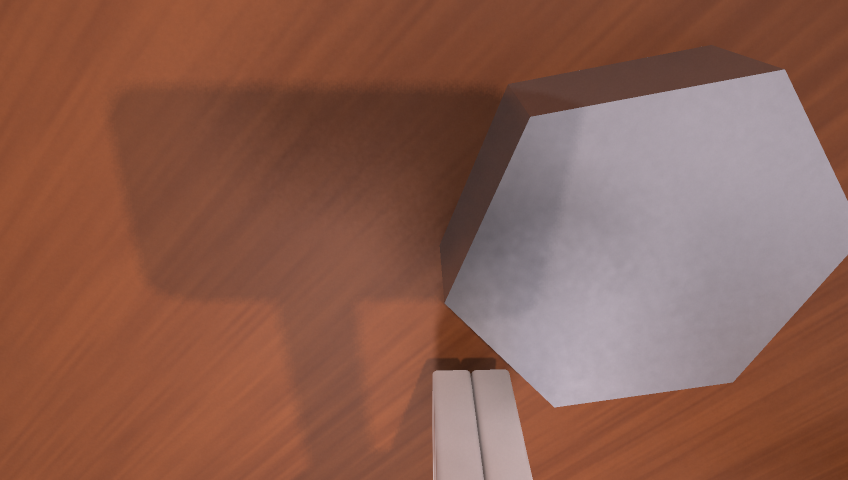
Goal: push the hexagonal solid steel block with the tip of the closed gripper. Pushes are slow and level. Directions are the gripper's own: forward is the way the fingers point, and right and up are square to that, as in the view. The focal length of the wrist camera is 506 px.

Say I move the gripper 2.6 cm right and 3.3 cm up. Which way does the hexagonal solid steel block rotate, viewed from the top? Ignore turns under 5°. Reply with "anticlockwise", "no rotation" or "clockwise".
anticlockwise

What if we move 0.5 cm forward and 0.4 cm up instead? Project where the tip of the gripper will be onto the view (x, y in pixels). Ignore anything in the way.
(464, 375)
